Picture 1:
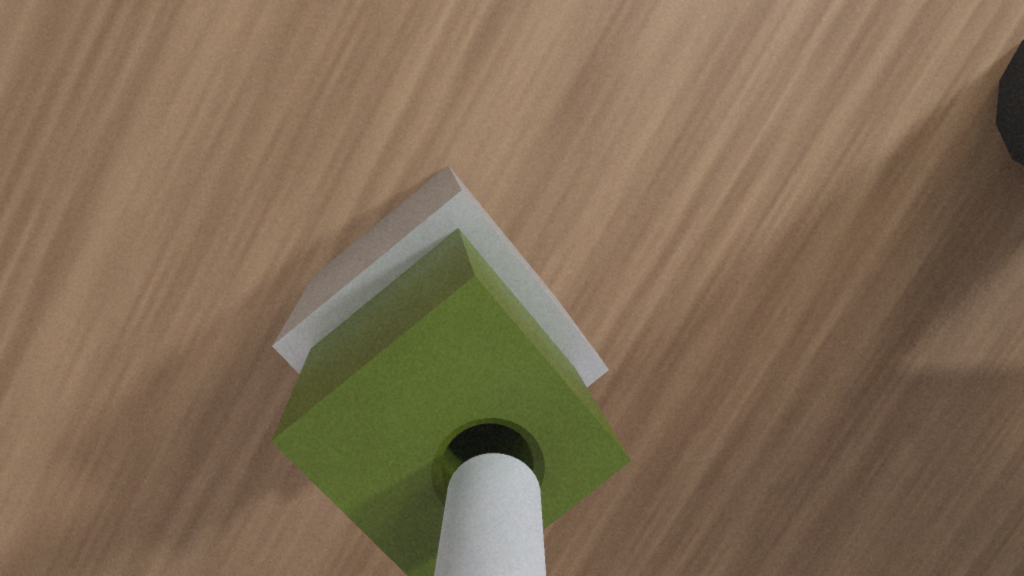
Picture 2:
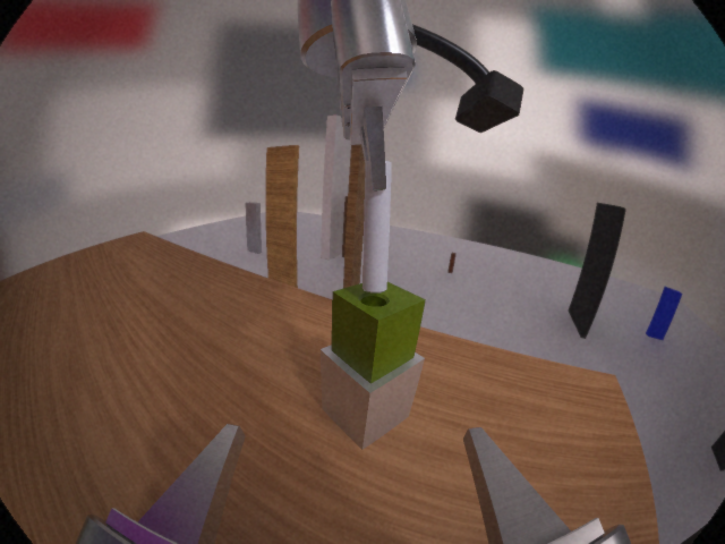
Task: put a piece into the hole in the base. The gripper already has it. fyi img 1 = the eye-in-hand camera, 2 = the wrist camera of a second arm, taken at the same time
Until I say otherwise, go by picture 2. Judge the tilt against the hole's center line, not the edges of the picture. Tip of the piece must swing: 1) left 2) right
1
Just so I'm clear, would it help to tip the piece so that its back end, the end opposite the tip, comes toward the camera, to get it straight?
Yes
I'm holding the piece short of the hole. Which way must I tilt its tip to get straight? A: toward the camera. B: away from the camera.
B
